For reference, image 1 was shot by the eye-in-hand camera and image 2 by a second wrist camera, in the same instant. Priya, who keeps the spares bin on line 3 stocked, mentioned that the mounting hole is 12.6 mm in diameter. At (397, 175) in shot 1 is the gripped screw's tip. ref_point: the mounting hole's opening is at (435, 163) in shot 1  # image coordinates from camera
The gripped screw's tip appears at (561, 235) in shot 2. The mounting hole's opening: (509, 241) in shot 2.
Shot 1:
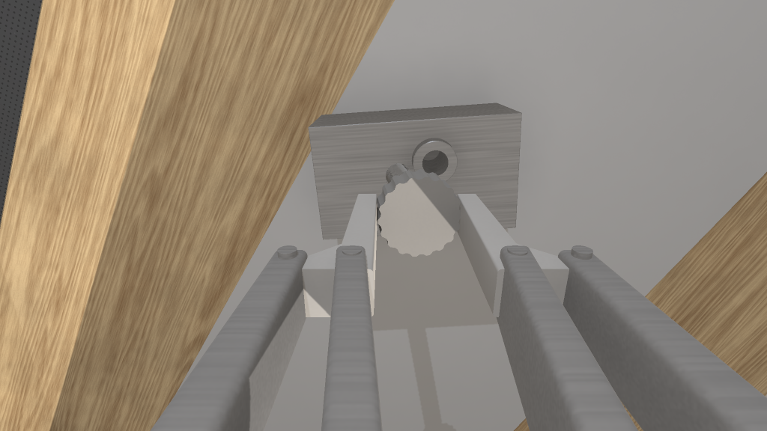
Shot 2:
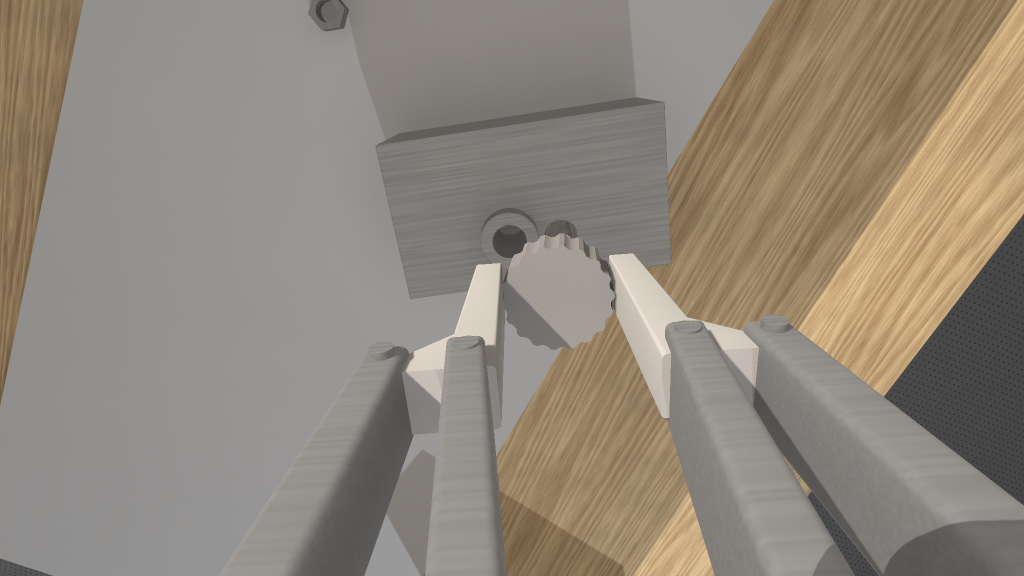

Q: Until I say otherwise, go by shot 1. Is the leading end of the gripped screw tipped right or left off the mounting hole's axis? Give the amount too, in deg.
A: Left, 6°

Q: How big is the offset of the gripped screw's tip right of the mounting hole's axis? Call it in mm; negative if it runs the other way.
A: -18.5

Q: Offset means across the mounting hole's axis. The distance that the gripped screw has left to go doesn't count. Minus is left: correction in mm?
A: 18.5 mm
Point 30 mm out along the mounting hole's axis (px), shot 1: (443, 180)
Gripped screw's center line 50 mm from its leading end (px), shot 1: (417, 211)
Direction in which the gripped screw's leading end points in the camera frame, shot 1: [-0.10, -0.35, 0.93]
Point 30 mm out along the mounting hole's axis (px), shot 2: (509, 268)
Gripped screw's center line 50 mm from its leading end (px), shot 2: (557, 290)
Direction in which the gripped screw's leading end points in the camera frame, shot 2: [0.10, -0.38, 0.92]
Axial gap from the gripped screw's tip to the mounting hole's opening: 9.0 mm
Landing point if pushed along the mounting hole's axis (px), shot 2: (559, 228)
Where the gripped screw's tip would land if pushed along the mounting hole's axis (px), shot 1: (397, 170)
